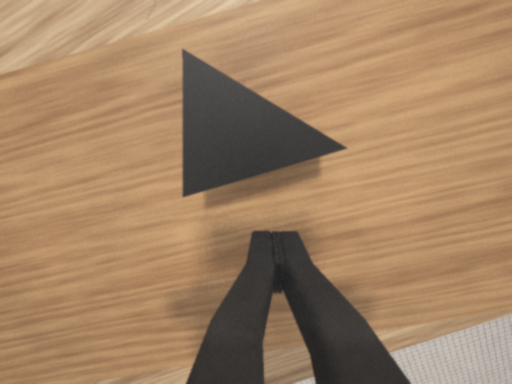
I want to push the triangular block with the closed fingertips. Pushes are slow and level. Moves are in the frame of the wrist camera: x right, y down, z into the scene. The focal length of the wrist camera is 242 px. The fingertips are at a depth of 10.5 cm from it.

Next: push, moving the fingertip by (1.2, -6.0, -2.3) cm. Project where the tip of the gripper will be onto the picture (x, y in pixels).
(314, 81)

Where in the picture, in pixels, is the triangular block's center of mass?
(241, 130)

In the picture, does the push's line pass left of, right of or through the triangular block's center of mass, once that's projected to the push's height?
Right of it

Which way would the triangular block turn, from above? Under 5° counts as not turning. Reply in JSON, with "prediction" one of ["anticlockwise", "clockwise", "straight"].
{"prediction": "anticlockwise"}
